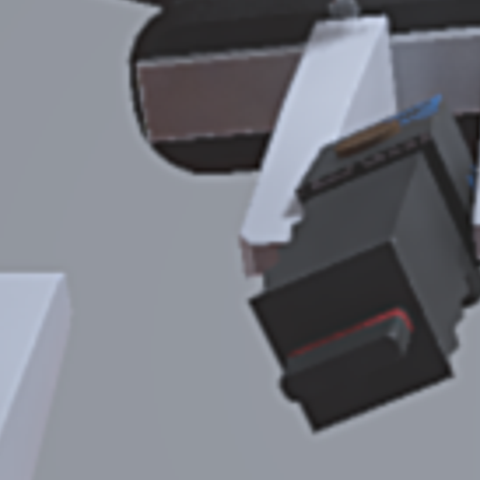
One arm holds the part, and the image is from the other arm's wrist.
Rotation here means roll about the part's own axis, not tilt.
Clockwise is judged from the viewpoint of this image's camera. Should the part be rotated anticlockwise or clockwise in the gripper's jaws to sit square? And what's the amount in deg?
clockwise, 18°
